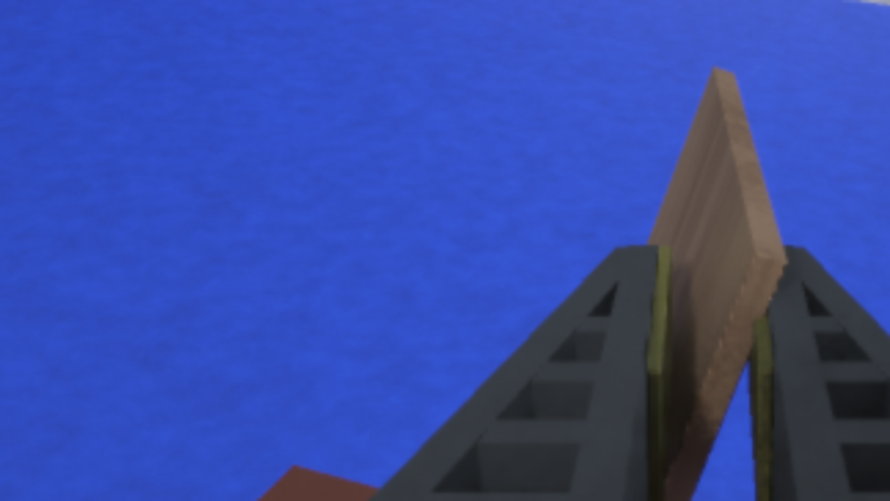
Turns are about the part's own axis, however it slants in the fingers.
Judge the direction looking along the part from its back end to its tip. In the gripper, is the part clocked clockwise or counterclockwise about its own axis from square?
clockwise
